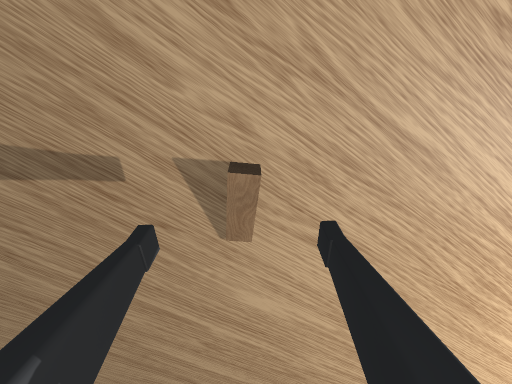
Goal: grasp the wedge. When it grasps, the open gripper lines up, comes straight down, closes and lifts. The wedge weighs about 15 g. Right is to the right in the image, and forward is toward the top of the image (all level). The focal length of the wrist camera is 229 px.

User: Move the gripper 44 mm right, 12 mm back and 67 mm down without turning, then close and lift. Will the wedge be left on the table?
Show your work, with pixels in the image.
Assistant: Open fingertips: (242, 198) and (348, 196)
Their height above the table: 5 mm
Way in: a finger hits the wedge at (239, 196).
Answer: Yes
